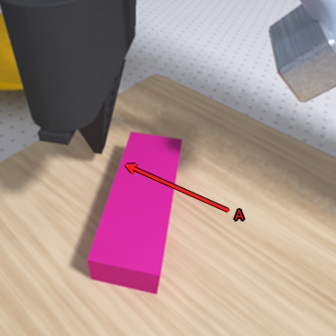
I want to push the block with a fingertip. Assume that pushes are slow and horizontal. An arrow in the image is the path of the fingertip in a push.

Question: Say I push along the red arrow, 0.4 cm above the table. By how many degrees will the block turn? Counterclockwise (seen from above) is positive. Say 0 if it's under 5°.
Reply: 40
